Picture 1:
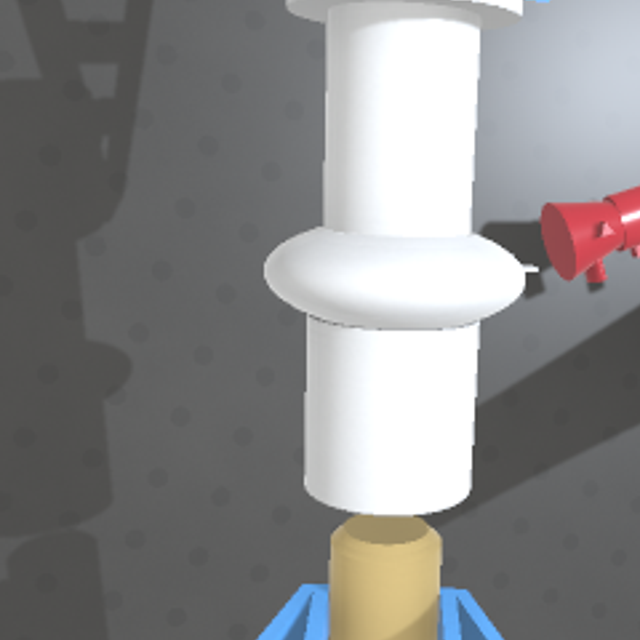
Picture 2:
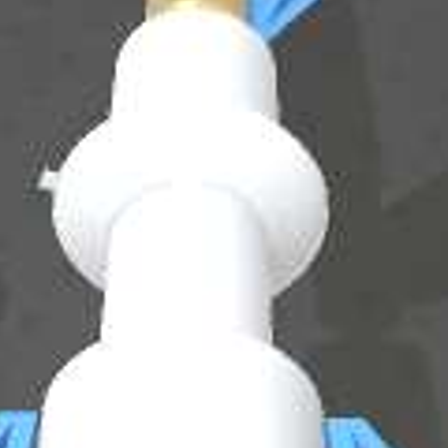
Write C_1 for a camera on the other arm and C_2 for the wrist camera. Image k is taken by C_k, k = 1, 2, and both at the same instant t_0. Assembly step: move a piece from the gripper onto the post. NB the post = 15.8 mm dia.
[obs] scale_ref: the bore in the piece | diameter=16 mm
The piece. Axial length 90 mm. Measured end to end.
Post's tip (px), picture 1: (386, 526)
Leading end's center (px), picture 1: (387, 485)
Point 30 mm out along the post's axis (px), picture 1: (392, 317)
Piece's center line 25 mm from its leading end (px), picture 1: (394, 308)
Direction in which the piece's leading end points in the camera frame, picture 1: [-0.04, 0.98, 0.21]
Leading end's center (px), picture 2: (196, 74)
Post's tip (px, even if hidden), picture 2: (196, 50)
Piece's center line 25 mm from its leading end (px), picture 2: (192, 188)
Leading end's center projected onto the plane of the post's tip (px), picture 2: (196, 50)
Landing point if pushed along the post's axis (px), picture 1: (386, 526)

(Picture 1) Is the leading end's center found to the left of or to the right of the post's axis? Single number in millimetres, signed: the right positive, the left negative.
0

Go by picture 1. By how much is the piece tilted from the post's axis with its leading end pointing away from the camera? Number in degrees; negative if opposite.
-1

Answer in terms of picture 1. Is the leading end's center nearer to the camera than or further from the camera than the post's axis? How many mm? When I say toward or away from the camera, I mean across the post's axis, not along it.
0 mm
